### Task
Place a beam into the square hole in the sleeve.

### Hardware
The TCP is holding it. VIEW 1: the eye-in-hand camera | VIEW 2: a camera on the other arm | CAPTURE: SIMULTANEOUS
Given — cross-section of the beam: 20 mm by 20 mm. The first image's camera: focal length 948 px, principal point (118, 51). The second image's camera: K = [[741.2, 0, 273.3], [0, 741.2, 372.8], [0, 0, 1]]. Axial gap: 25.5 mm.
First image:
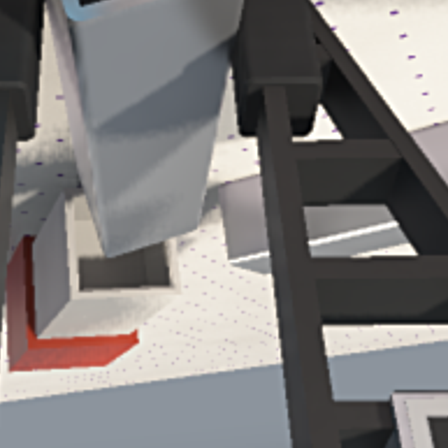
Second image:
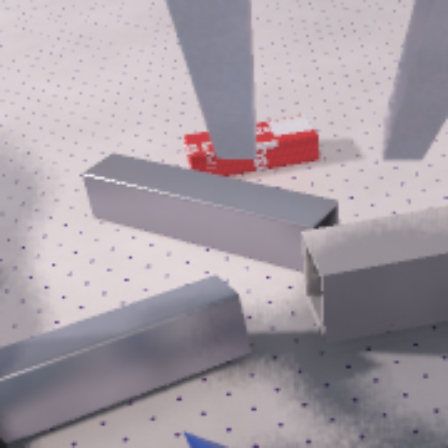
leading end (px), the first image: (137, 197)
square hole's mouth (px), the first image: (122, 240)
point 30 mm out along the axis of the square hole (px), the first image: (156, 200)
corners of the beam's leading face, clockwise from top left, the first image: (76, 167), (168, 138), (200, 228), (104, 259)
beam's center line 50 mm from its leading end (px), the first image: (136, 102)
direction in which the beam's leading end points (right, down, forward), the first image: [0.02, 0.43, 0.90]
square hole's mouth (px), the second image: (313, 287)
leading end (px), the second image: (233, 313)
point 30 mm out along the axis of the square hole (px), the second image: (216, 305)
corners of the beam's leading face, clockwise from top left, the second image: (214, 273), (238, 293), (252, 354), (228, 330)
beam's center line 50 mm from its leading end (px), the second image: (72, 370)
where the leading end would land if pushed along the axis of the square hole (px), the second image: (315, 298)
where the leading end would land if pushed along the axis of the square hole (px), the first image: (110, 231)
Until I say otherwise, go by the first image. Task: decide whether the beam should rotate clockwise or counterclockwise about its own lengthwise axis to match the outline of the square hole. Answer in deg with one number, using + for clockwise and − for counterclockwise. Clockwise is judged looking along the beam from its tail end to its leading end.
13
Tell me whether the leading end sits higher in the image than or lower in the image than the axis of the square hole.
higher
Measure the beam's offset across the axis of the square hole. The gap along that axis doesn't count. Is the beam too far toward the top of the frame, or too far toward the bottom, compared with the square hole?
Too far toward the top
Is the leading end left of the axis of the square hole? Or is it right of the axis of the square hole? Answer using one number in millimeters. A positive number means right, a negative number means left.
-2.7
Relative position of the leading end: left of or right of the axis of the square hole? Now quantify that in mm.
left, 2.7 mm
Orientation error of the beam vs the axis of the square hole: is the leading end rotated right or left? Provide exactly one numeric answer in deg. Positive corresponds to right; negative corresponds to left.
14
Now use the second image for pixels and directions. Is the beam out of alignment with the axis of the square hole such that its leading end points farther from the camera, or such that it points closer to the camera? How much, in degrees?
farther, 11°
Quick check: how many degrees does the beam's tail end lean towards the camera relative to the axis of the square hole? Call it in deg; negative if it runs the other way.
11
